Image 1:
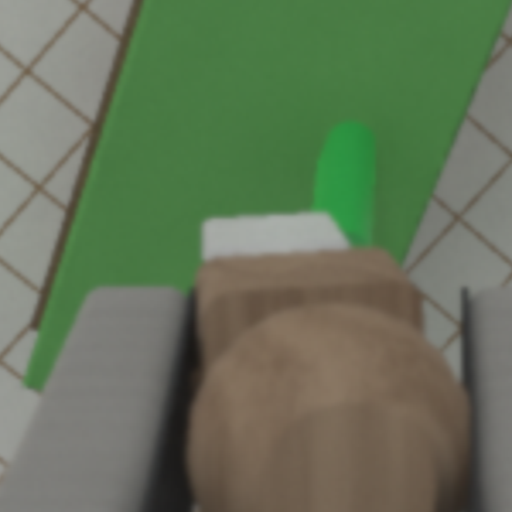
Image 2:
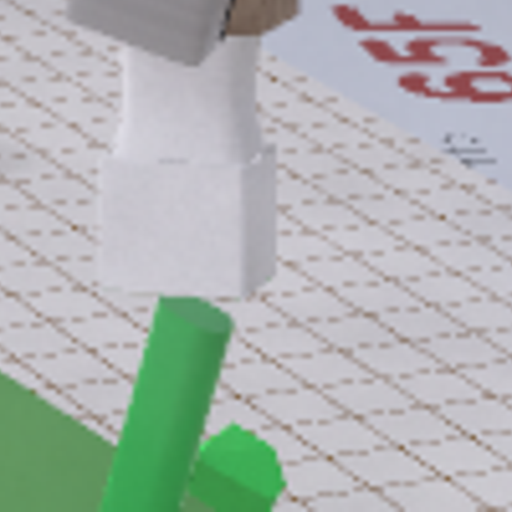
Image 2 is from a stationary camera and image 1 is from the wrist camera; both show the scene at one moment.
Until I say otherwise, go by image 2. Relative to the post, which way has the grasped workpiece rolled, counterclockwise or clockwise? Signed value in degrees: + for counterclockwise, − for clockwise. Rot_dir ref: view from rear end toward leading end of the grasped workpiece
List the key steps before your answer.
Across its leading end, its midline runs from (115, 278) to (260, 289)
Matched to the post, that would run from (127, 273) to (248, 294)
So it's rolled about 20° counterclockwise
So: 20
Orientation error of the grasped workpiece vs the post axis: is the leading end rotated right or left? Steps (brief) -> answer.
Leading end at (187, 283)
20 mm back along its center line: (189, 107)
If it were straight, that would be at (231, 126)
The difference has a component of 46.0 px left
At about 8.9 px/mm, that's 46.0 / 8.9 = 5.2 mm
Its rear end leans asin(5.2 / 20) = 15° that way, so its leading end points right
So: right
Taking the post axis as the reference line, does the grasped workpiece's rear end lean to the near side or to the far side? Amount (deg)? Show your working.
If it were straight, the grasped workpiece would be seen about 64° from end-on
It's seen about 78° from end-on
Its rear end leans 78 - 64 = 14° to the far side, so its leading end points to the near side
So: 14 deg to the far side
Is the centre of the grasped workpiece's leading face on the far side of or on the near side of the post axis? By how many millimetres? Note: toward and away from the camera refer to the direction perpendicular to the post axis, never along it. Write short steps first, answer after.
Image 2: leading end at (187, 283), post at (196, 310)
Image 1: leading end at (270, 295), post at (338, 268)
Let g be the gap along the axis, d the offset away from image 2's camera, and s the offset to the right in image 2
s ≈ -1.8 mm
In image 2 it looks 2.6 mm out along the axis: 0.89 g + 0.45 d = 2.6
In image 1 it looks -7.0 mm across the axis (right is positive): 0.96 d + 0.28 s = -7.0
Solving: g = 6.3 mm, d = -6.8 mm
So: 6.8 mm to the near side
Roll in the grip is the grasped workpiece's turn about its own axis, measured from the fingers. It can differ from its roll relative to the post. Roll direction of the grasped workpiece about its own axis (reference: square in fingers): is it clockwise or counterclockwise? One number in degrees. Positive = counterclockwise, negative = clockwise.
1
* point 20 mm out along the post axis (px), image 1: (330, 369)
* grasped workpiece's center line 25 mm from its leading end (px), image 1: (294, 355)
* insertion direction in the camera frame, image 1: [0.00, -0.45, 0.89]
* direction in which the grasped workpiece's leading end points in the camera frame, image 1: [-0.17, -0.15, 0.97]
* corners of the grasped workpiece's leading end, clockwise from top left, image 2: (96, 291), (133, 266), (277, 276), (243, 302)
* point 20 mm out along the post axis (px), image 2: (239, 155)
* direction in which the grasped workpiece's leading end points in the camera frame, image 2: [-0.01, 1.00, 0.02]
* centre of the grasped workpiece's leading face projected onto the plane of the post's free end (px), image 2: (174, 332)
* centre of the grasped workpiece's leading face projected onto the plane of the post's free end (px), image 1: (274, 265)
